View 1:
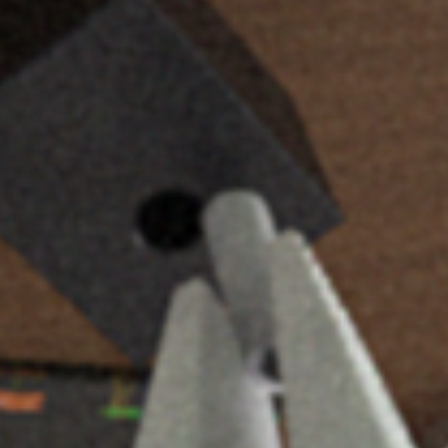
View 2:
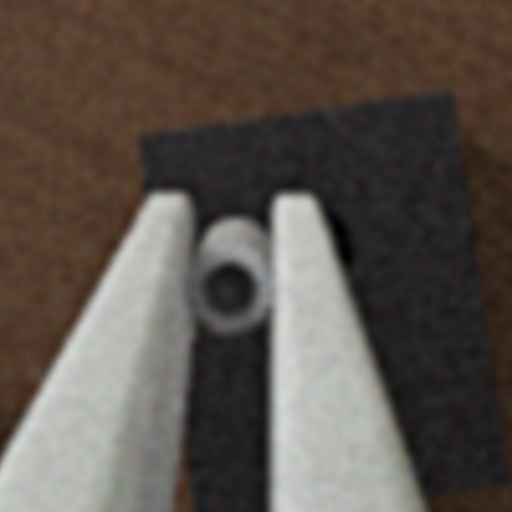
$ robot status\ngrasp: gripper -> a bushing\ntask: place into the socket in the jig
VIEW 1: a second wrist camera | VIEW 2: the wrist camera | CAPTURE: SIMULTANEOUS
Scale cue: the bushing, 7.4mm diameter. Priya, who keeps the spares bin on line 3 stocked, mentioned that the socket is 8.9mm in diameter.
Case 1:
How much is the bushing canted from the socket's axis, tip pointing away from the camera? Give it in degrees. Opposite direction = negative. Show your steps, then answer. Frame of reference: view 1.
If it were straight, the bushing would be seen about 32° from end-on
It's seen about 31° from end-on
Its back end leans 32 - 31 = 1° nearer to the camera, so its tip points further from the camera
Answer: 1
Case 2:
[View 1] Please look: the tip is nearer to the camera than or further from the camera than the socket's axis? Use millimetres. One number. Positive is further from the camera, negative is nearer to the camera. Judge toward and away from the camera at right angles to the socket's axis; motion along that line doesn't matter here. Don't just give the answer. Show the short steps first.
Tip at (235, 218), socket at (171, 223)
Gap along the axis ≈ 6.3 mm
Pushed straight in, it lands at (226, 192)
Its miss has a component of 15.3 px nearer to the camera
Scale that way ≈ 7.04 px/mm
Offset = 15.3 / 7.04 = 2.2 mm
Answer: -2.2
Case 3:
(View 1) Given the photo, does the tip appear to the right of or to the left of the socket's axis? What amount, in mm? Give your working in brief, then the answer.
Tip at (235, 218), socket at (171, 223)
Gap along the axis ≈ 6.3 mm
Pushed straight in, it lands at (226, 192)
Its miss has a component of 61.6 px to the right
Scale that way ≈ 8.32 px/mm
Offset = 61.6 / 8.32 = 7.4 mm
Answer: Right, 7.4 mm
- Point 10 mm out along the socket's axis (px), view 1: (182, 267)
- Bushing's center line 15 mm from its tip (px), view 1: (256, 286)
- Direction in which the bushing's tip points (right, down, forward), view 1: [-0.15, -0.53, 0.83]
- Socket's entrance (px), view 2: (313, 251)
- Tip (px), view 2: (237, 257)
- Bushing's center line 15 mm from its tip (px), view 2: (233, 271)
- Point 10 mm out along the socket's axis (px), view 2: (316, 259)
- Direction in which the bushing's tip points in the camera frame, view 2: [0.01, 0.11, 0.99]
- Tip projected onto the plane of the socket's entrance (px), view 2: (237, 252)
